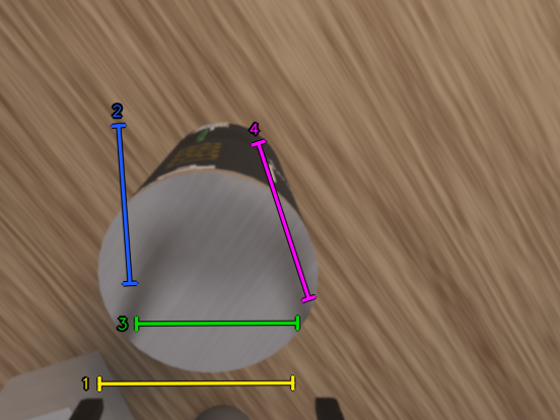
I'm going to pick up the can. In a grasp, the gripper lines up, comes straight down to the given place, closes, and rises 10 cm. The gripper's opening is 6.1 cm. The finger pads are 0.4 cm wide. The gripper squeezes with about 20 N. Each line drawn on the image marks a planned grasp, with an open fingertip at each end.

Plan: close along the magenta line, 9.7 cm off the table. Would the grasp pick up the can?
No
